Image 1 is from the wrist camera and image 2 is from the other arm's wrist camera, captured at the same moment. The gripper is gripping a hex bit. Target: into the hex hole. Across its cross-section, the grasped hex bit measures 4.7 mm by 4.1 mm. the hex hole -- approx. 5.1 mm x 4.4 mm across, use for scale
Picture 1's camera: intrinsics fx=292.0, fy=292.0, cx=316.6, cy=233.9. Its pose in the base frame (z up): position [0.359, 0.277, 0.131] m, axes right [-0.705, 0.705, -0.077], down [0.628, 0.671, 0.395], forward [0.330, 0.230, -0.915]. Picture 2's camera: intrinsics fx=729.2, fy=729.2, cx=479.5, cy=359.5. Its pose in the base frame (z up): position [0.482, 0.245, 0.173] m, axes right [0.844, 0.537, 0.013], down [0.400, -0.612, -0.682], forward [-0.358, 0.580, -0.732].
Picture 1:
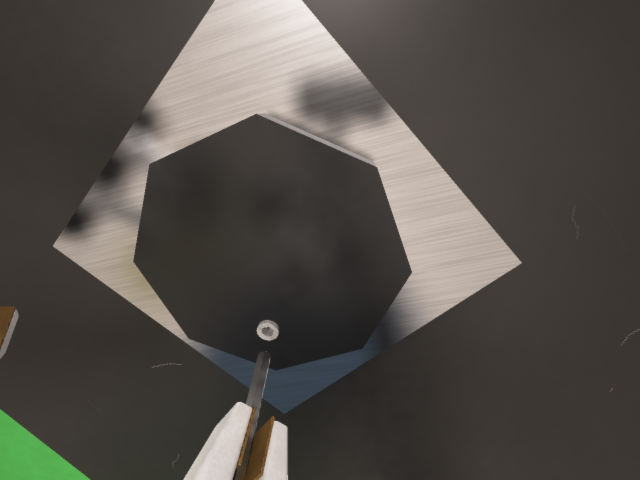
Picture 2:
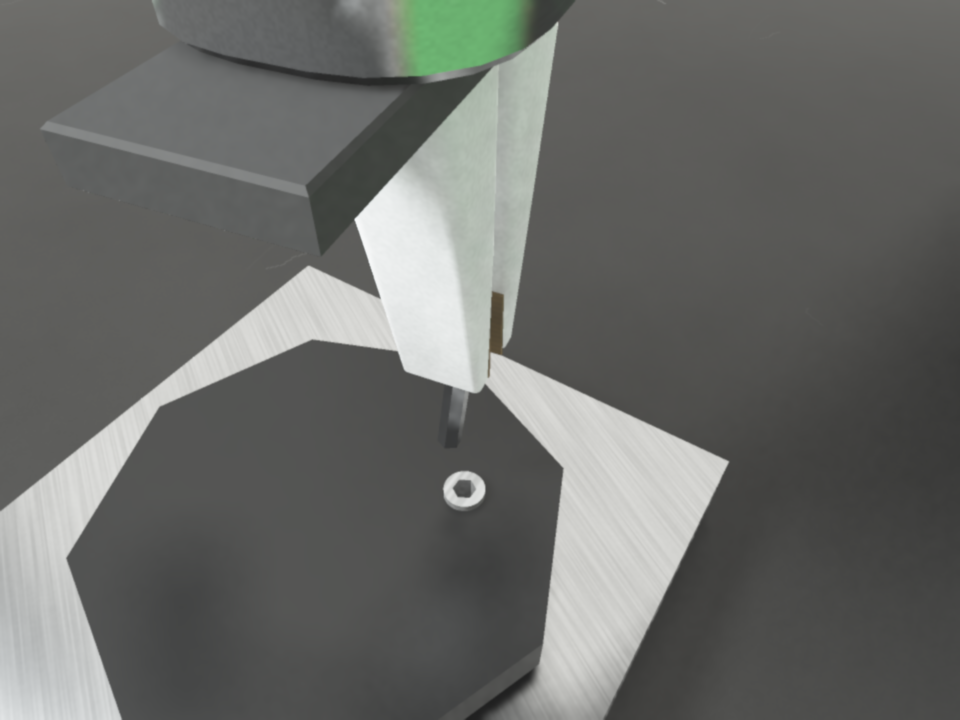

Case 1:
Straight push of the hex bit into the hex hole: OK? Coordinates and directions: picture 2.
Not yet. Swing the hex bit's back end 6 degrees left and 3 degrees towards the camera, pivoting on its leading end. Roll it 10 degrees clockwise, as seen from its back end. Shift the hex bit 2.9 mm right and 2.0 mm towards the camera. Then guide it straight in.
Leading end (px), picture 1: [264, 354]
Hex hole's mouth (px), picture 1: [267, 331]
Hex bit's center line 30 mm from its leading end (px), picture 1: [241, 454]
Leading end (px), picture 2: [449, 441]
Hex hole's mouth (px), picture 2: [464, 488]
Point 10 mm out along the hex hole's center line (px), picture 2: [464, 461]
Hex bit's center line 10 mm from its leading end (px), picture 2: [454, 406]
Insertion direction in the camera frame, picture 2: [-0.01, 0.68, 0.73]
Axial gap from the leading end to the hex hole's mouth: 14.0 mm
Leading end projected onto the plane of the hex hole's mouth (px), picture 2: [450, 480]
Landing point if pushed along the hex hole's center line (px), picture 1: [273, 327]

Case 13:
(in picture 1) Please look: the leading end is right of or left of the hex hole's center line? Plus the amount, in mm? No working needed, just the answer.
Right, 1.6 mm

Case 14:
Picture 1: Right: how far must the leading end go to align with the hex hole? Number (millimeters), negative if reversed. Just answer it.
-1.6

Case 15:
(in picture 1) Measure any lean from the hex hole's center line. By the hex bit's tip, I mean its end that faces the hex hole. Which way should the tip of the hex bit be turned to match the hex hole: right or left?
Right

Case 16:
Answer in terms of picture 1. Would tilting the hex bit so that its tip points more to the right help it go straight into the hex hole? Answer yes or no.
yes
